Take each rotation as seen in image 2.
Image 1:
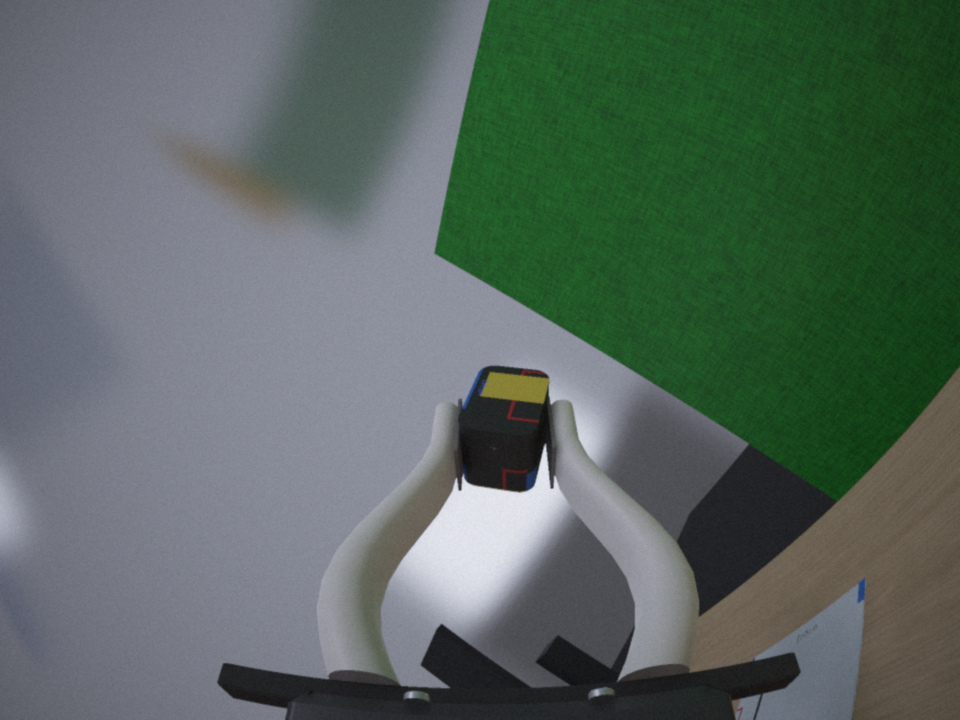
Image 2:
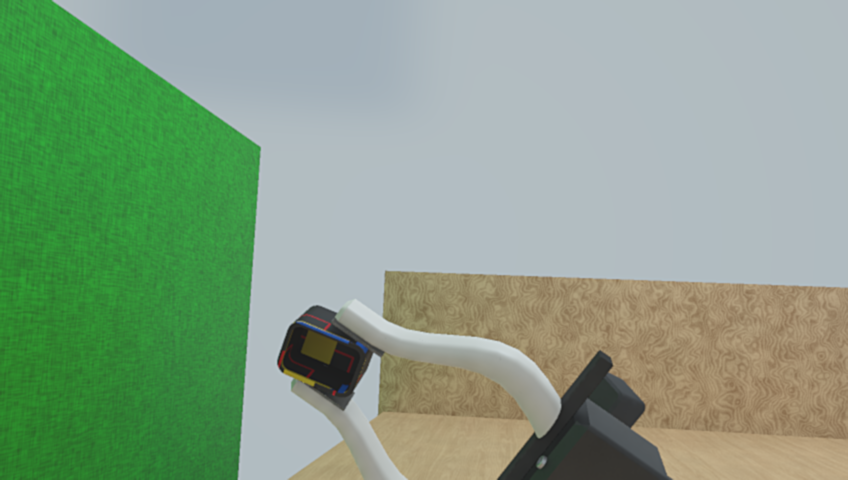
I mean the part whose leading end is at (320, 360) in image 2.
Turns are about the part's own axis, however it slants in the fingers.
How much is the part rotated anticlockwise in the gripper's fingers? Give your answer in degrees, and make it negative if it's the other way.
+13
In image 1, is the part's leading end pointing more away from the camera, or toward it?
away
